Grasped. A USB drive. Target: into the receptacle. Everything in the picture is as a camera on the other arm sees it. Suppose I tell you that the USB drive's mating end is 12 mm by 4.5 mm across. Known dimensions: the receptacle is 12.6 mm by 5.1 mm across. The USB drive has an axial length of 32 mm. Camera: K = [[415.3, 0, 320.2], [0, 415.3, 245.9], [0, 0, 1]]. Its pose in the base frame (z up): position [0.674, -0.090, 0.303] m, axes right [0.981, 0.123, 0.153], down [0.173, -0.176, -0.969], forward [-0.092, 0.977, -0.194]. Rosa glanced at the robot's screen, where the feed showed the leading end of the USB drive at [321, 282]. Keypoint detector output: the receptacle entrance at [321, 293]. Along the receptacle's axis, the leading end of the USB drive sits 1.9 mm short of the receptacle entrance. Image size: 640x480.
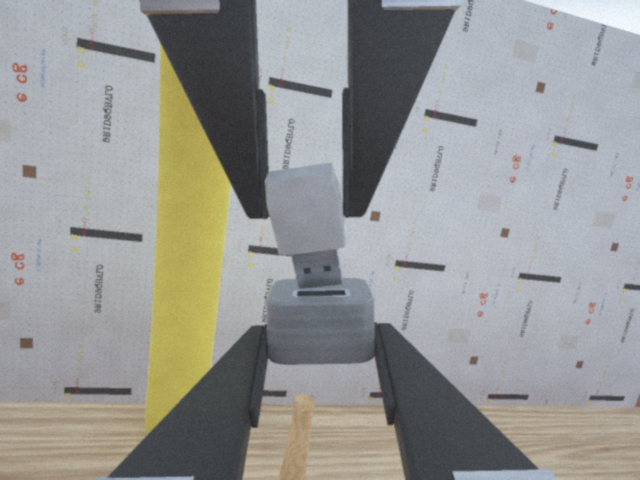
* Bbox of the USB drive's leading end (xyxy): [298, 275, 343, 289]
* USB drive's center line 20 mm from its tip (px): [307, 216]
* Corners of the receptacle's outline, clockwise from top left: [297, 290], [344, 290], [346, 295], [296, 296]
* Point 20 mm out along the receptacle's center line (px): [319, 217]
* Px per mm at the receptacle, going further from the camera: 1.1
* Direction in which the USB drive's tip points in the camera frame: [0.16, 0.85, 0.50]
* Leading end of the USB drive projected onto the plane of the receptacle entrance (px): [321, 289]
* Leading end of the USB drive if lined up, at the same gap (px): [321, 286]
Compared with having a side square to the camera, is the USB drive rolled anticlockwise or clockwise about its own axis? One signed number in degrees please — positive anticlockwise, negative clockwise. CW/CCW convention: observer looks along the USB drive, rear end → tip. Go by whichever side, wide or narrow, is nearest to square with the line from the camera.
-9
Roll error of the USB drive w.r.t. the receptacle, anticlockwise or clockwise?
Clockwise
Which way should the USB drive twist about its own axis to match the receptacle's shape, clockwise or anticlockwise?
Anticlockwise
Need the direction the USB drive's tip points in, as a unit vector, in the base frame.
[0.26, 0.35, -0.90]
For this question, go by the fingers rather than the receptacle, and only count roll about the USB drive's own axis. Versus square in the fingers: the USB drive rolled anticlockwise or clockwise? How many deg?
Clockwise, 3°
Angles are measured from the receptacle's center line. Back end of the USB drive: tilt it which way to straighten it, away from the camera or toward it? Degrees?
Away from the camera, 20°
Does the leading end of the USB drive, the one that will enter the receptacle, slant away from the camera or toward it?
away
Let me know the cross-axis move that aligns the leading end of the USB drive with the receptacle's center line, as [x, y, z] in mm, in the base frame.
[0.5, -3.9, 0.1]
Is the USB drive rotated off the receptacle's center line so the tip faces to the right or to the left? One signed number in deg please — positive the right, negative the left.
9
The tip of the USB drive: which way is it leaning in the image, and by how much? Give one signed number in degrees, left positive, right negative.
-9°
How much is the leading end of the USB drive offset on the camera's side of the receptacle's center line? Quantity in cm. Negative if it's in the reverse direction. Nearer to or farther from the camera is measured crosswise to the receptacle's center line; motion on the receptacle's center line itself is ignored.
-0.39
